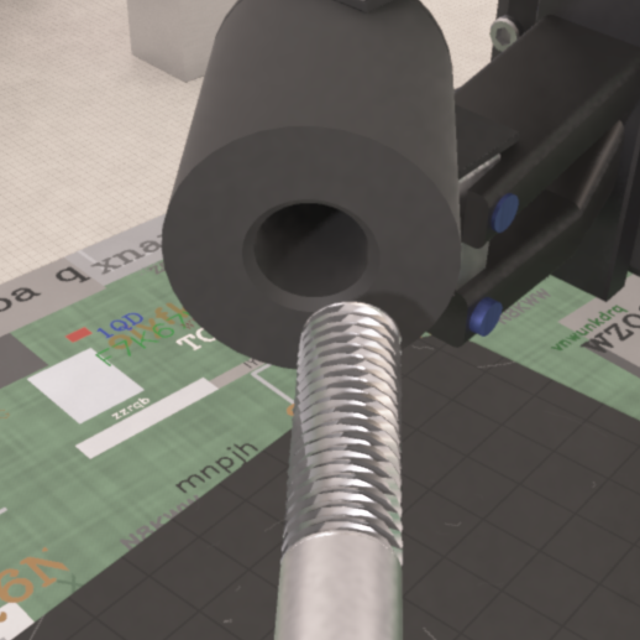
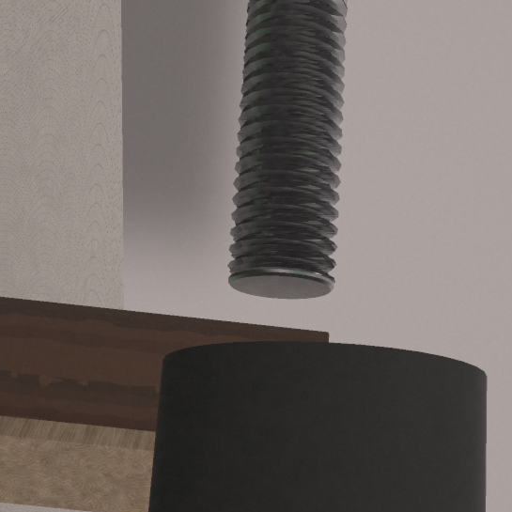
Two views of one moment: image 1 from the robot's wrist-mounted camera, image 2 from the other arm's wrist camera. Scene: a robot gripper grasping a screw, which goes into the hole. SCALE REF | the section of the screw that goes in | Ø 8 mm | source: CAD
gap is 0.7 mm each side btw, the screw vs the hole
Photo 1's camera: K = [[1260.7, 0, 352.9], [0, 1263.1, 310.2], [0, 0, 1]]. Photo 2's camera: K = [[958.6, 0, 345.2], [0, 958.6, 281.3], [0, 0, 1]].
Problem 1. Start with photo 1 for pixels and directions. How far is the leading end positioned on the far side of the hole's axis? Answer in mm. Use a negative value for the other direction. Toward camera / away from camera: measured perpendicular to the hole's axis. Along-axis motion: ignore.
3.4
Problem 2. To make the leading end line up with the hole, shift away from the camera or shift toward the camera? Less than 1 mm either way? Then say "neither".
toward
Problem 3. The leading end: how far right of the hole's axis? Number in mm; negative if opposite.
3.7
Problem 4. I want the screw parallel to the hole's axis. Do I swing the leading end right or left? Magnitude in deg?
right, 1°
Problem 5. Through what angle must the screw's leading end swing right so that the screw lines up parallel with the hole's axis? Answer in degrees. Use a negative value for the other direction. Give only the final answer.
1
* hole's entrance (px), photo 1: [311, 257]
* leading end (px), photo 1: [350, 337]
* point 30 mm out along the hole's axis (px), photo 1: [278, 545]
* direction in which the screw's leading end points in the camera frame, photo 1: [0.02, -0.62, 0.78]
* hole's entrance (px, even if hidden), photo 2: [325, 372]
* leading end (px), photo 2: [280, 287]
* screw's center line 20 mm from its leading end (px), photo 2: [295, 36]
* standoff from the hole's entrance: 5.4 mm
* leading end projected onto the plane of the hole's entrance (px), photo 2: [276, 362]
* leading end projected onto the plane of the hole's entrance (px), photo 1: [353, 295]
